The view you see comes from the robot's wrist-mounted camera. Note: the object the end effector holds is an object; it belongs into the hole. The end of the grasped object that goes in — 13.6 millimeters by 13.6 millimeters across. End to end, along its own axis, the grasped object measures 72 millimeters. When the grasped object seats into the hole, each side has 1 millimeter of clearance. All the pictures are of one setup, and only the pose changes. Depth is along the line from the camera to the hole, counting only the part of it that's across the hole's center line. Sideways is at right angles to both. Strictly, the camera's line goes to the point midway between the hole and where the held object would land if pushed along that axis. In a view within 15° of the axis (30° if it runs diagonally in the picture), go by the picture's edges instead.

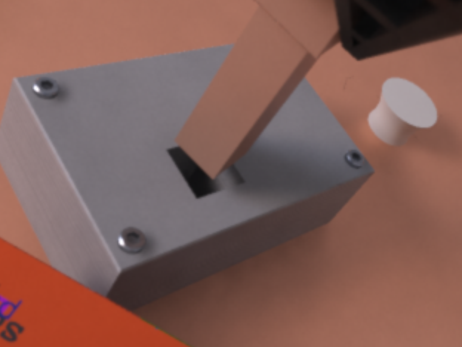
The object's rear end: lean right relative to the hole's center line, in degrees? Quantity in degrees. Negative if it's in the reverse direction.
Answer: 2
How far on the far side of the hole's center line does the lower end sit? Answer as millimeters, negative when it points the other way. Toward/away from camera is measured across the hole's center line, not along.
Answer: 1.6
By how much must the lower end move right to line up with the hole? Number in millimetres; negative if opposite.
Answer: 1.5
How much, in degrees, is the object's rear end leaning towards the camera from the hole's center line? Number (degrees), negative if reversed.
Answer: 2

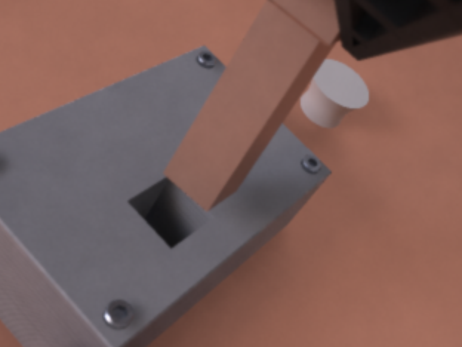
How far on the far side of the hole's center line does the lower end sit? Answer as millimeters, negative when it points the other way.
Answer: 2.4
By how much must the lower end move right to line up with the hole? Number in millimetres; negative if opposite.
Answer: -2.3
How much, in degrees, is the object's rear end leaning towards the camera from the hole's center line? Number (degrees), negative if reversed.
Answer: -13

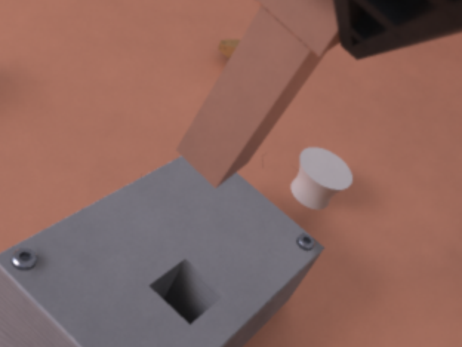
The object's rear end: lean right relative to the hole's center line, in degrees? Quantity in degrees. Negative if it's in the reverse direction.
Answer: 5
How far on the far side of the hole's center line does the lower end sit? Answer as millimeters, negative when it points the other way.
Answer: 4.3
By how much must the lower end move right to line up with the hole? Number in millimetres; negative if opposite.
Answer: 10.7
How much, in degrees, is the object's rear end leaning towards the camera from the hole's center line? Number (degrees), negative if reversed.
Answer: 7

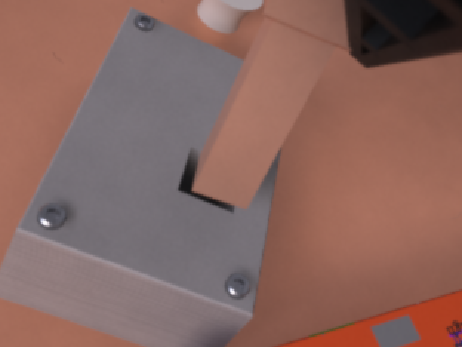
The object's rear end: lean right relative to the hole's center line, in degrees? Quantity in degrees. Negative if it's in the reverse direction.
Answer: -6
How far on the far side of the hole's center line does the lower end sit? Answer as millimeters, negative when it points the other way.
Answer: -9.3
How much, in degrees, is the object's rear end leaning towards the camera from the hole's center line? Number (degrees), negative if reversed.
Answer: -7

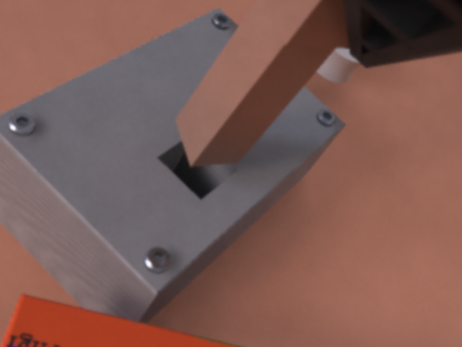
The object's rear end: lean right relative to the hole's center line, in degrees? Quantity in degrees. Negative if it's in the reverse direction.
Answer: 4
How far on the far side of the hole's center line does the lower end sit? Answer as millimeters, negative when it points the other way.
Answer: 1.7
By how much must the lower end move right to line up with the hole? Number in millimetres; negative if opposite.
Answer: 1.2
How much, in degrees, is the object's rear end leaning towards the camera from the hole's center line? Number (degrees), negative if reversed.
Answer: 1
